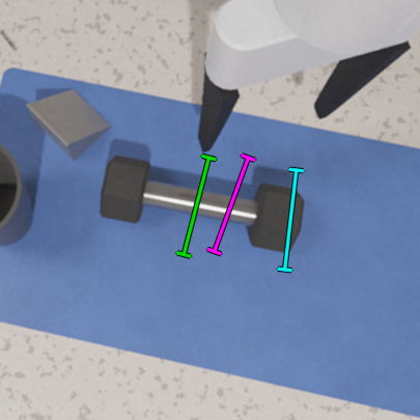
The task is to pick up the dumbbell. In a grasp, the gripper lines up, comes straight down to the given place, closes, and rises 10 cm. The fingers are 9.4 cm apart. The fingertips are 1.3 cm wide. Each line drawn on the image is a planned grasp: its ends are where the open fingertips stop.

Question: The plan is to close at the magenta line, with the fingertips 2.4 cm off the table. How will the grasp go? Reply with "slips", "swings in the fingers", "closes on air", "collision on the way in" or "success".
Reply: swings in the fingers
